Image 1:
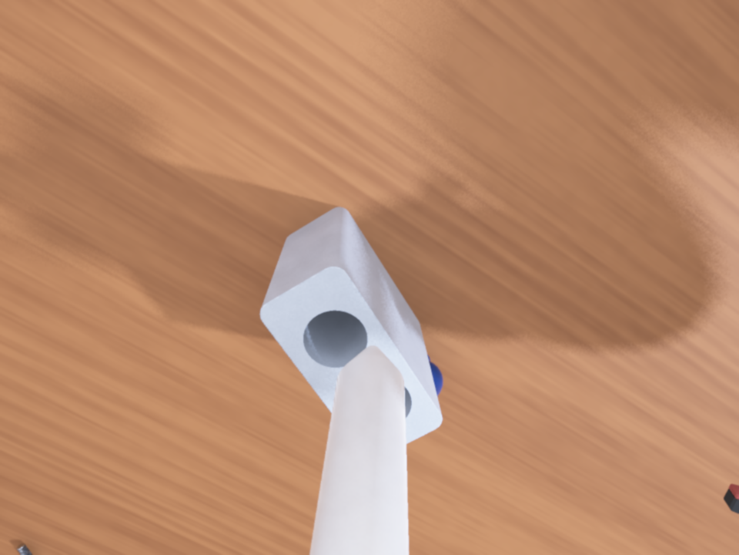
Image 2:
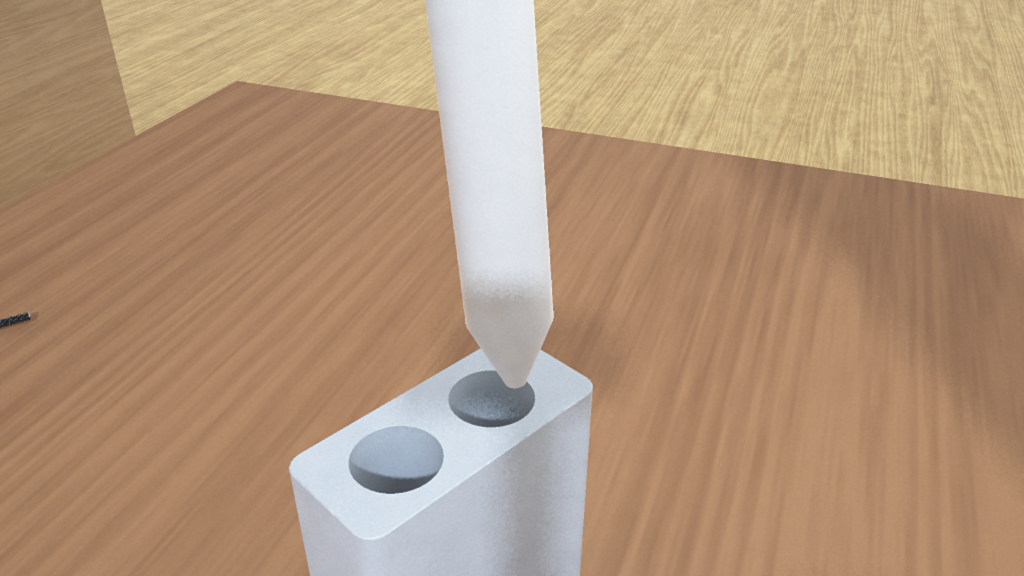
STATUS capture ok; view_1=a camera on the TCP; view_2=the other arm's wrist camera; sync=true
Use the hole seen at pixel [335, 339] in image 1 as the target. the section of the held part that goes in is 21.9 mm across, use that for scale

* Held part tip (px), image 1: (372, 351)
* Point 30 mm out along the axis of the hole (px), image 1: (332, 382)
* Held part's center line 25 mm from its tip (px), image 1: (369, 395)
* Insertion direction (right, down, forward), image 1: [-0.02, -0.37, 0.93]
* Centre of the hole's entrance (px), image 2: (491, 397)
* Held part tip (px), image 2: (515, 381)
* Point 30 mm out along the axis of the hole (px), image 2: (490, 310)
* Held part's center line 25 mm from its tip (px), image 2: (507, 300)
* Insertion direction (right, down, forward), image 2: [0.00, 0.83, 0.55]
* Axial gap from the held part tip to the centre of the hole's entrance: 0.0161 m
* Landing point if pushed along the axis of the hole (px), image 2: (515, 428)
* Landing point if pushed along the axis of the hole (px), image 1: (371, 330)
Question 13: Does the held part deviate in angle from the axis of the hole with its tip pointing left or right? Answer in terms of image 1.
Right
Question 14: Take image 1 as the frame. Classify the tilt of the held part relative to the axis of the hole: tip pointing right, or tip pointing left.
Right
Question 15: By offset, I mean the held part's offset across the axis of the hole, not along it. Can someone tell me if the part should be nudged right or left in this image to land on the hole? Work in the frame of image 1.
It should be nudged left.
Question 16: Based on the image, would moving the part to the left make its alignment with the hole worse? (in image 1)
No
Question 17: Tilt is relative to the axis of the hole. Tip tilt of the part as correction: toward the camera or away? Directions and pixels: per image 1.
As correction, the tip should be tilted 3.8° away from the camera.
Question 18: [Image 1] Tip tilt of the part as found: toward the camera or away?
As found, the tip is tilted 3.8° toward the camera.
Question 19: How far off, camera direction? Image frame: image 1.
3.7 mm too close to the camera.
